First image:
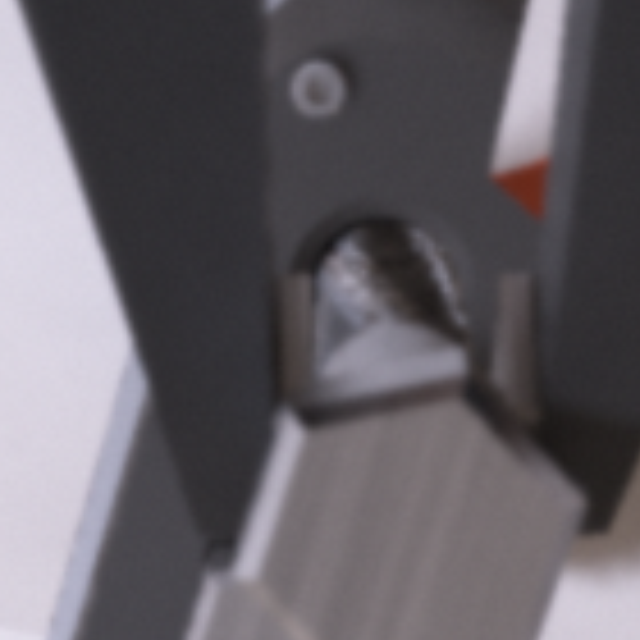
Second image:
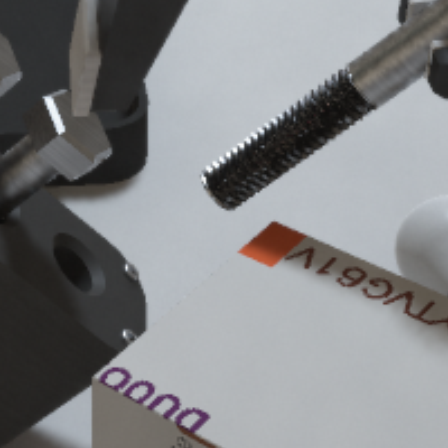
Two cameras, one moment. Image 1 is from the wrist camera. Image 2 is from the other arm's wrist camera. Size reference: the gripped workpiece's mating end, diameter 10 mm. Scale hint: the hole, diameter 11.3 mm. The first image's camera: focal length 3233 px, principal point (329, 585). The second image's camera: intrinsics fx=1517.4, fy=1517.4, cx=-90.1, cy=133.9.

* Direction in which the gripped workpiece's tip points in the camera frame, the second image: [-0.66, 0.57, 0.49]
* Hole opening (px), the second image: (78, 264)
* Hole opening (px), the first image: (381, 291)
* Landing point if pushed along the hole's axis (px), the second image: (102, 275)
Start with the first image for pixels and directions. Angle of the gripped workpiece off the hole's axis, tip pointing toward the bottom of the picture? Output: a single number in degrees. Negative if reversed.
1
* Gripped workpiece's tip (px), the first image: (387, 290)
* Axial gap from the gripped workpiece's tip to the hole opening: 31.2 mm
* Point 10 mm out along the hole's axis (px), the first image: (383, 319)
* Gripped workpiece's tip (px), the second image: (216, 191)
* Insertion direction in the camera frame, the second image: [-0.65, 0.57, 0.50]
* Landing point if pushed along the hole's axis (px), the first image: (380, 206)
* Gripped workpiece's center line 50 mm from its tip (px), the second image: (431, 37)
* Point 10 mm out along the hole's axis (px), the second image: (114, 237)
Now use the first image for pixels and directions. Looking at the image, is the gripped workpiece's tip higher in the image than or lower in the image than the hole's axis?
Higher
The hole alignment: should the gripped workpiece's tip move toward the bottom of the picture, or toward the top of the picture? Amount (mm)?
Down, 6.8 mm
